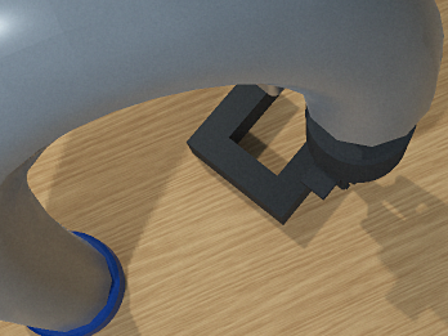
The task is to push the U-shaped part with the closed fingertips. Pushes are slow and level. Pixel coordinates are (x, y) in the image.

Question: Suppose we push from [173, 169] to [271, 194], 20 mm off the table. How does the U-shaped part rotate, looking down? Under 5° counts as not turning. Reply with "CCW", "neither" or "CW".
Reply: CCW
